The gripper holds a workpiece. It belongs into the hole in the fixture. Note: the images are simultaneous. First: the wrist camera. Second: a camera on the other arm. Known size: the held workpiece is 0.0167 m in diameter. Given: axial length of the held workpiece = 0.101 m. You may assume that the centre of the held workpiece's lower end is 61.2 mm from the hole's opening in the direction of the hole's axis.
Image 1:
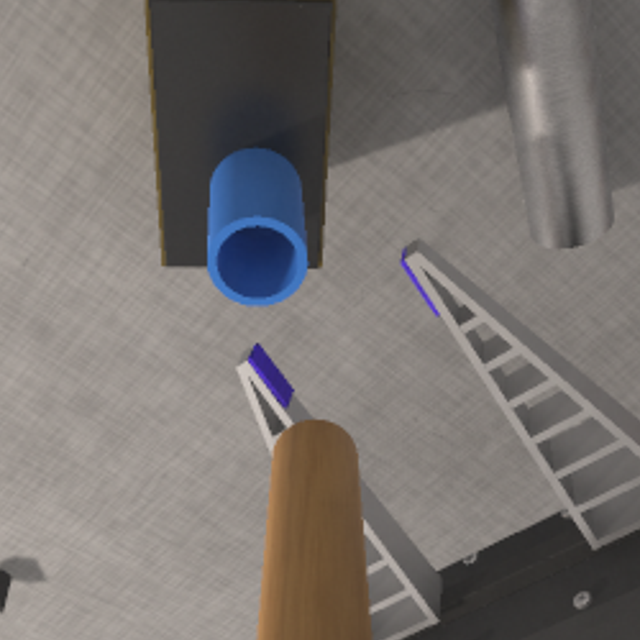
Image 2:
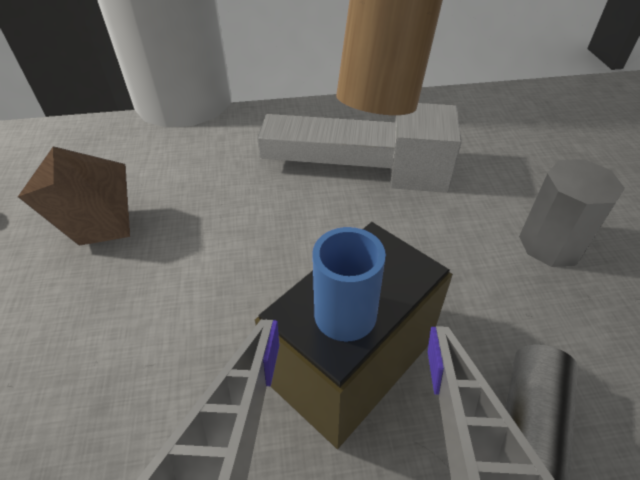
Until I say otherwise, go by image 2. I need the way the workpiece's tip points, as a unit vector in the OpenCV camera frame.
[-0.13, 0.82, 0.56]

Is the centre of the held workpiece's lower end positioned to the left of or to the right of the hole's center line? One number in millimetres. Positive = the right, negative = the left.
4.3

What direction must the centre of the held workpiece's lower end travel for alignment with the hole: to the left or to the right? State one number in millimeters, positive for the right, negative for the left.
-4.3

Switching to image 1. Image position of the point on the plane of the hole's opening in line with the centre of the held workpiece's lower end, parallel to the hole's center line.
(301, 288)

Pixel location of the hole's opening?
(257, 263)

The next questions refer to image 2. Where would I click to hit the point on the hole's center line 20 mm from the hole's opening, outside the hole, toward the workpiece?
(351, 207)

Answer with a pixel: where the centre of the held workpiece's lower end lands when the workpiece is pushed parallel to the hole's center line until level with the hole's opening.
(360, 283)

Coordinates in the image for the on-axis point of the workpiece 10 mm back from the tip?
(386, 49)

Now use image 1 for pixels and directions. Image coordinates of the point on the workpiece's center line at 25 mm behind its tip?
(314, 521)

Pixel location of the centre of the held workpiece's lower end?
(315, 458)

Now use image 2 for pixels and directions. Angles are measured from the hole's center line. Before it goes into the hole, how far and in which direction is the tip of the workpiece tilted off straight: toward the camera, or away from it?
14° toward the camera

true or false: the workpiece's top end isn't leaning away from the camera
false

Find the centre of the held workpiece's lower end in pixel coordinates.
(376, 100)

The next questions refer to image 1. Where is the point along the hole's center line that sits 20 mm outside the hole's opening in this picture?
(258, 311)

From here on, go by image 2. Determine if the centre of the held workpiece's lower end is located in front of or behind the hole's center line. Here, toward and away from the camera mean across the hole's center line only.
in front

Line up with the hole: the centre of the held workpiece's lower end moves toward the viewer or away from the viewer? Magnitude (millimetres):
11.7 mm away

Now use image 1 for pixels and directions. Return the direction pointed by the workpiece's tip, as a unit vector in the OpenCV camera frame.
[0.01, -0.49, 0.87]

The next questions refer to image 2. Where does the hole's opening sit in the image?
(348, 253)

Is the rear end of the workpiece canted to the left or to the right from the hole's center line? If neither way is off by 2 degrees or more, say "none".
right

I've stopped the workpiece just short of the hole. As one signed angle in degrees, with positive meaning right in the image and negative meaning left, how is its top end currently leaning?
6°

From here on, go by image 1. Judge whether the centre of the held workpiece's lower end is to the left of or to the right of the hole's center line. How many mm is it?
10.1 mm right

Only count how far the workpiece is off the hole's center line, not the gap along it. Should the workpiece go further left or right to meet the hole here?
left
